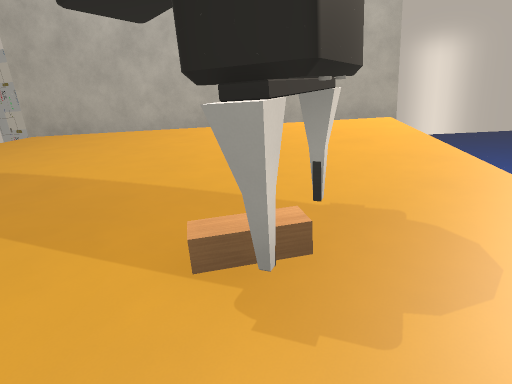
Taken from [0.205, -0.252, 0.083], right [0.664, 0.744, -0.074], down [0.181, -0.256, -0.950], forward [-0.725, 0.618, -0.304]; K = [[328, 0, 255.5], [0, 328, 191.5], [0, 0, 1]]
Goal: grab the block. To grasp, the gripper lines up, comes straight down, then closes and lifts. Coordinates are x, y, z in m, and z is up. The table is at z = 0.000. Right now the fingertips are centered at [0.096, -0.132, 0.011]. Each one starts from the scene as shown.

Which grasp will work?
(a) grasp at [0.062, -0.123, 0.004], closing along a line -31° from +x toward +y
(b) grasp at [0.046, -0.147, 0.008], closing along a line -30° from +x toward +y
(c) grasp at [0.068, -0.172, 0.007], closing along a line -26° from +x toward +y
(c)

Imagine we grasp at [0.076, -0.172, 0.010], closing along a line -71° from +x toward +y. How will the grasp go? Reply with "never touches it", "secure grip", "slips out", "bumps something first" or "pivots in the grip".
secure grip

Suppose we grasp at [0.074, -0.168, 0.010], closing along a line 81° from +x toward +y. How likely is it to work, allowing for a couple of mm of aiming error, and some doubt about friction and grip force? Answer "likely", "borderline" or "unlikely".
unlikely

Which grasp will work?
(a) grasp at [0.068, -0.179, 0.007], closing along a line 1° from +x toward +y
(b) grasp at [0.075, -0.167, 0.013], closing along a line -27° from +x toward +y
(b)

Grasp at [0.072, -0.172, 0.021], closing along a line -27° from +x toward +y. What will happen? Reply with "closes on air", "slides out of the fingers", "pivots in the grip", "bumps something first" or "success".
closes on air

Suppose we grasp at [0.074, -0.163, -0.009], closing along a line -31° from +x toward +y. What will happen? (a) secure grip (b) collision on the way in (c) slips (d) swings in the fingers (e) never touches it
b

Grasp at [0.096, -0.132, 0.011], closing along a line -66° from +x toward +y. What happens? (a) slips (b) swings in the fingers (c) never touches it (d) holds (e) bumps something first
a

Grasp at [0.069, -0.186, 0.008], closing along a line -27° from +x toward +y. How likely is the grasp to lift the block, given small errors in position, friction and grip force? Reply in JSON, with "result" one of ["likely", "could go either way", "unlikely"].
{"result": "could go either way"}
